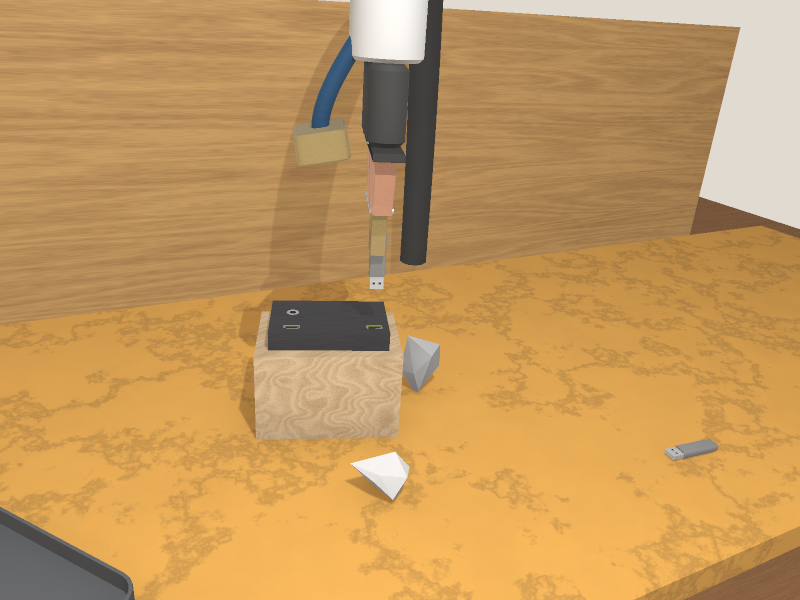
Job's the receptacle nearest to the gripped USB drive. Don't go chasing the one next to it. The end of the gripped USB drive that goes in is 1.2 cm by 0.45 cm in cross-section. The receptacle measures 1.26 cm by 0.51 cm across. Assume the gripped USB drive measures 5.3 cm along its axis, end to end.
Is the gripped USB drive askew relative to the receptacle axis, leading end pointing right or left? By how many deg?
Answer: 0 degrees
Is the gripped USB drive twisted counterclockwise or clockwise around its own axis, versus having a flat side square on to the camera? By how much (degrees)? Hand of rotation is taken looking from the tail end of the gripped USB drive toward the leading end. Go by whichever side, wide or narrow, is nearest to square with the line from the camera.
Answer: Can't tell exactly from this view: somewhere between 25 degrees clockwise and 9 degrees counterclockwise. A closer look or another angle would help.
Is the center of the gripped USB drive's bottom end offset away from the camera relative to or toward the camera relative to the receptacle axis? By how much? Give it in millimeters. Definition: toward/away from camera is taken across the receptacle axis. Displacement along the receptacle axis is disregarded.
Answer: 0.2 mm toward
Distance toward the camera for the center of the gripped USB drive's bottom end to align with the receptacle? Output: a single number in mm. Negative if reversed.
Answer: -0.2
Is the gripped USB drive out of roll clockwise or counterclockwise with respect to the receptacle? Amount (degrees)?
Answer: Hard to tell from this view: somewhere between 23 degrees clockwise and 11 degrees counterclockwise. A closer look or another angle would help.
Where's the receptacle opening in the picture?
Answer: x=374, y=327
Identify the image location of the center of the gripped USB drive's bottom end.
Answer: x=376, y=288
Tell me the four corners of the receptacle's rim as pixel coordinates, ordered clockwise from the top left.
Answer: x=367, y=325, x=381, y=325, x=381, y=328, x=367, y=328
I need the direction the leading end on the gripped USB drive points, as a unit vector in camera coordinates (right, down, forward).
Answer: [-0.06, 0.91, 0.41]
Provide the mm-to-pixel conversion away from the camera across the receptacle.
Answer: 0.5
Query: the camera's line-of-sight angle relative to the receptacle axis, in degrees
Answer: 64
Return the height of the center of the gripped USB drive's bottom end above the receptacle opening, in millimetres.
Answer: 37.8
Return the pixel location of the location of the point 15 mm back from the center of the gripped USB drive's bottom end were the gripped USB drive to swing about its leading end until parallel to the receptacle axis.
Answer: x=377, y=272
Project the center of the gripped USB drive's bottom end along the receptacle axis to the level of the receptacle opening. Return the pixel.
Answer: x=374, y=327
